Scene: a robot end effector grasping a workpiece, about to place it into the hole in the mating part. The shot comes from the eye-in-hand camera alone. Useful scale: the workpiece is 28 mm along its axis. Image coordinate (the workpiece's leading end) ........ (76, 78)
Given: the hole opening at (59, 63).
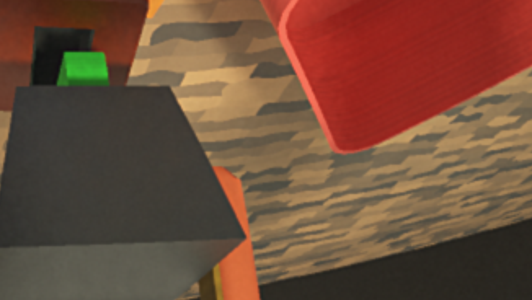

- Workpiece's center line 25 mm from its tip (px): (95, 256)
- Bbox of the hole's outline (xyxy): [31, 28, 91, 93]
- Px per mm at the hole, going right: 7.3
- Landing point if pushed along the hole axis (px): (75, 65)
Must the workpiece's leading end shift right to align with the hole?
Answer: No
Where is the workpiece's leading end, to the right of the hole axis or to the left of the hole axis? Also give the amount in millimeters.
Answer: Right, 2.2 mm
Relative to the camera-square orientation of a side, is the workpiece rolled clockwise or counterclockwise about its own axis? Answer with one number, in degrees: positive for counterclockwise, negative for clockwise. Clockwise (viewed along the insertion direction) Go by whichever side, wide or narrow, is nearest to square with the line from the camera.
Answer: -12
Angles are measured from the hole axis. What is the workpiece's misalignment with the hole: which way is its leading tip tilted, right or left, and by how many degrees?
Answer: Left, 5 degrees
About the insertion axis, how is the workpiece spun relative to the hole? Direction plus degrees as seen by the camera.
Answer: CW 3°
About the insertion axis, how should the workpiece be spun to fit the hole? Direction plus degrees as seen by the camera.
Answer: CCW 3°
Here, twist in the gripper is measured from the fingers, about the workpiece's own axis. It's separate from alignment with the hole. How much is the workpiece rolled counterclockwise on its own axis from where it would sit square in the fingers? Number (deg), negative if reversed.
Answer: 0
